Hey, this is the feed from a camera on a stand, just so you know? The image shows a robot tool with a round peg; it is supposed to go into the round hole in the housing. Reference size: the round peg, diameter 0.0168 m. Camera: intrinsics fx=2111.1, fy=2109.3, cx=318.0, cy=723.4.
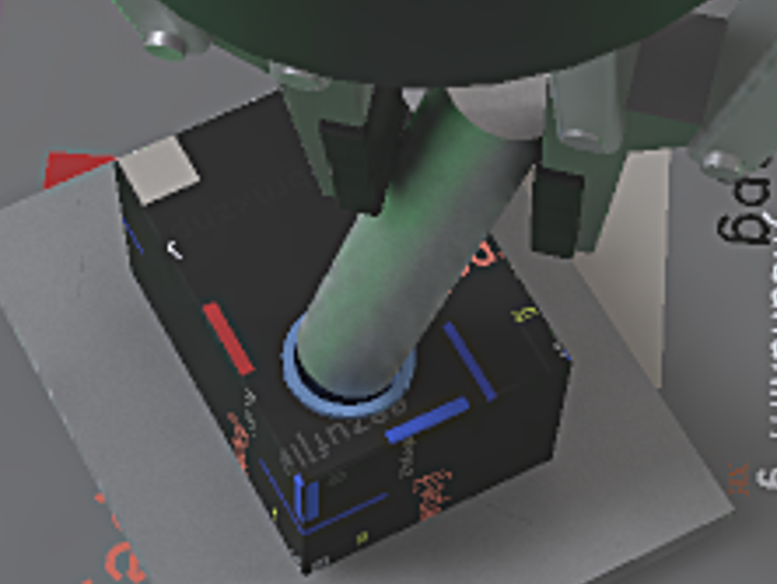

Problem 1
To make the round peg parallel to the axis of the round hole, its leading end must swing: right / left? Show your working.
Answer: Leading end at [348, 348]
50 mm back along its center line: [451, 175]
If it were straight, that would be at [351, 155]
The difference has a component of 100.4 px right
At about 7.51 px/mm, that's 100.4 / 7.51 = 13.4 mm
Its tail end leans asin(13.4 / 50) = 16° that way, so its leading end points left
Final answer: right
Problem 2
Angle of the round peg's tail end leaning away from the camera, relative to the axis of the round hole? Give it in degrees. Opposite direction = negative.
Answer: -2
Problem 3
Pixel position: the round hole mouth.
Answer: [348, 356]
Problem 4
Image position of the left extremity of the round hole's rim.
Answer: [293, 356]
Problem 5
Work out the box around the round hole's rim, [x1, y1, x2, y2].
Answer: [294, 309, 403, 405]
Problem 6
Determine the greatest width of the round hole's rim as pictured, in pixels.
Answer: 109
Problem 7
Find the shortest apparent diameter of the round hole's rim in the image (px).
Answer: 95
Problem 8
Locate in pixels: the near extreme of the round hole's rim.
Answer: [348, 405]
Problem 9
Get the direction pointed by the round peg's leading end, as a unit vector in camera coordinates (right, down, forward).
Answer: [-0.26, 0.30, 0.92]
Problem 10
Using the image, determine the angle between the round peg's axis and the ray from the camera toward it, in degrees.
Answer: 32
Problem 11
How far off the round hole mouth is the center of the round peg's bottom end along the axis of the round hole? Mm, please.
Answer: 2.4 mm
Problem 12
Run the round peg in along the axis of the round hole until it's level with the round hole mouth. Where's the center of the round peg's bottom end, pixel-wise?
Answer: [348, 356]
